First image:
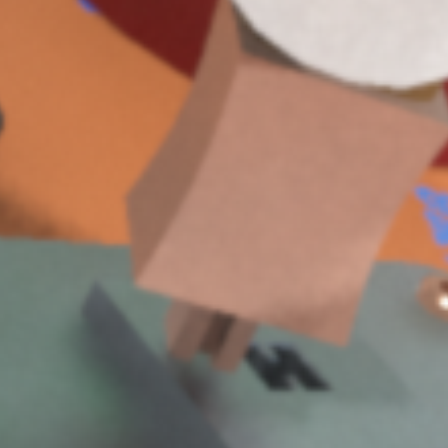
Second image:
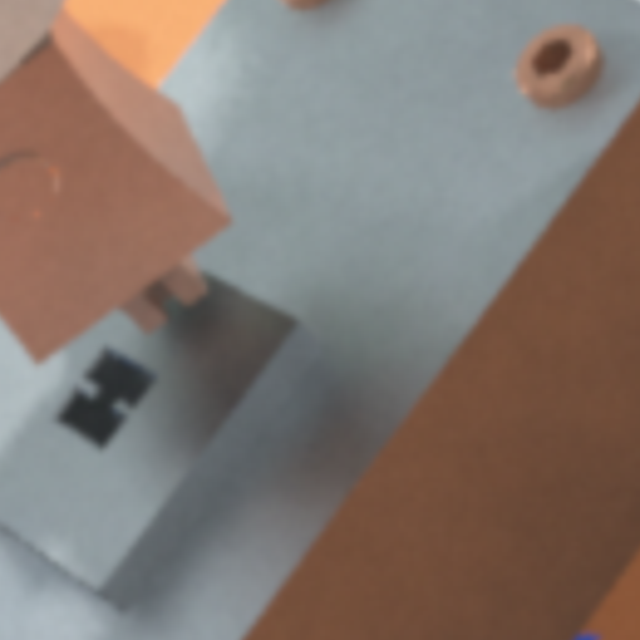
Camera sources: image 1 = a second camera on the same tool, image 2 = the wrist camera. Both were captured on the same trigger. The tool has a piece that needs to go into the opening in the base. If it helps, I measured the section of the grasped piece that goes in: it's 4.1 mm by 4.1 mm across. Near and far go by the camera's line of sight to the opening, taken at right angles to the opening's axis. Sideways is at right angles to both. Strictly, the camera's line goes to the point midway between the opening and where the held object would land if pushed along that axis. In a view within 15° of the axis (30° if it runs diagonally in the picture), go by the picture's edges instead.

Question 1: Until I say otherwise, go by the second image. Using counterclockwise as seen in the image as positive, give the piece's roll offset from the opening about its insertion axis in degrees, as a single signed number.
-25

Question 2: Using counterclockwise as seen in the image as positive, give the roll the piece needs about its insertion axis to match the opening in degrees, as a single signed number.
25

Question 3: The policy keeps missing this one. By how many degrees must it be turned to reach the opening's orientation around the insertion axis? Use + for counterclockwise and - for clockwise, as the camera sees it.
25°

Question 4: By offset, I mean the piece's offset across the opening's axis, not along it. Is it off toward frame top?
Yes
